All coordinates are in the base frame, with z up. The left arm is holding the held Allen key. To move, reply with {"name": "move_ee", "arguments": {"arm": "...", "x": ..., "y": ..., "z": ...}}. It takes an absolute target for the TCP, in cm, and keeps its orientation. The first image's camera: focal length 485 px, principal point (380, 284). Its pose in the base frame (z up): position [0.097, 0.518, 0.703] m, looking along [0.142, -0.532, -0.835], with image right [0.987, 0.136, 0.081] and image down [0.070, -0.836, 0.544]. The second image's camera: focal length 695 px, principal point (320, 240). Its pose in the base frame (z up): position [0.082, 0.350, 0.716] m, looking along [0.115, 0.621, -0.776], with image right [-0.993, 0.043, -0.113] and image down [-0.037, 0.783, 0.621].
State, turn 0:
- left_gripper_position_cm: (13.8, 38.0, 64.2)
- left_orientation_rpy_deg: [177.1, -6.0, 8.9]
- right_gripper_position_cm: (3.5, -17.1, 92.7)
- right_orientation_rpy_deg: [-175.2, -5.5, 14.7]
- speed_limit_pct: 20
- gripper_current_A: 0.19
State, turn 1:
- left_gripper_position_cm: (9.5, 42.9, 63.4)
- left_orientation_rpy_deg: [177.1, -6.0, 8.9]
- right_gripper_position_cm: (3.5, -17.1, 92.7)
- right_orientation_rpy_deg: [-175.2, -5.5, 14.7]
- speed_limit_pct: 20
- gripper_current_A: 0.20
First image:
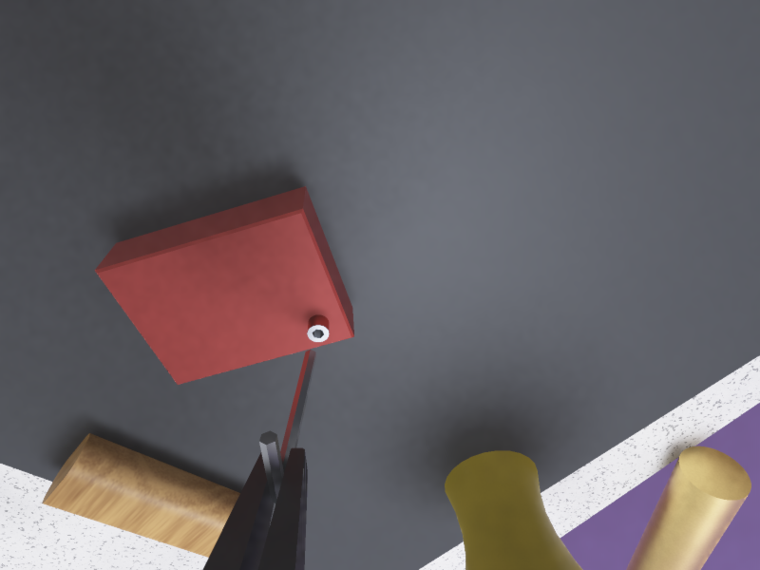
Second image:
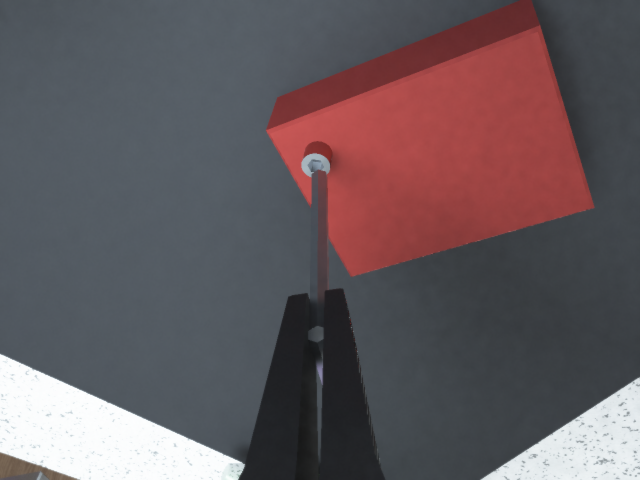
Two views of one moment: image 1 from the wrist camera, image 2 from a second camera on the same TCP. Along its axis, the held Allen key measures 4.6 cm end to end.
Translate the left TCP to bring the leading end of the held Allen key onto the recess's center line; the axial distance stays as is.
{"name": "move_ee", "arguments": {"arm": "left", "x": 9.7, "y": 43.1, "z": 63.4}}
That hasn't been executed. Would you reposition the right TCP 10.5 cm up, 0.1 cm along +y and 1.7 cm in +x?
{"name": "move_ee", "arguments": {"arm": "right", "x": 5.2, "y": -17.0, "z": 103.2}}
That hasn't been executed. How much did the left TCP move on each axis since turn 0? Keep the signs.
(-4.3, 4.9, -0.8)
